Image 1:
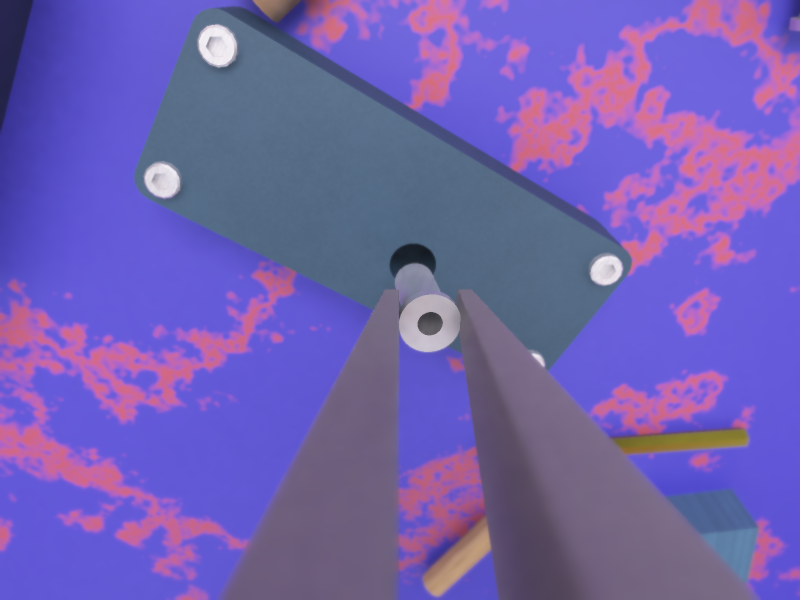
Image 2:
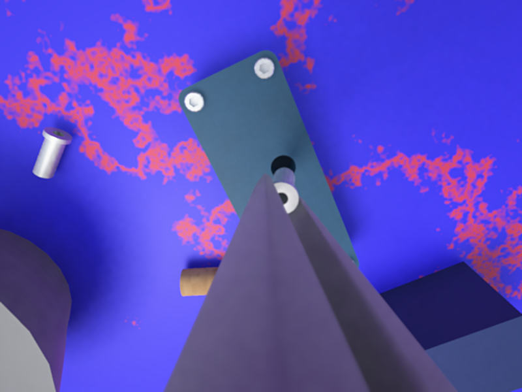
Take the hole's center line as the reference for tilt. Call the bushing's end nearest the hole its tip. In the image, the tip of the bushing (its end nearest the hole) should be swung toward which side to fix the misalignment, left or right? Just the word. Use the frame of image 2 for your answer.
left

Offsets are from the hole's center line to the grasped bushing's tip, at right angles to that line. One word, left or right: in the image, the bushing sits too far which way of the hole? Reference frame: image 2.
left

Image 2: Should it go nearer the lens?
Yes
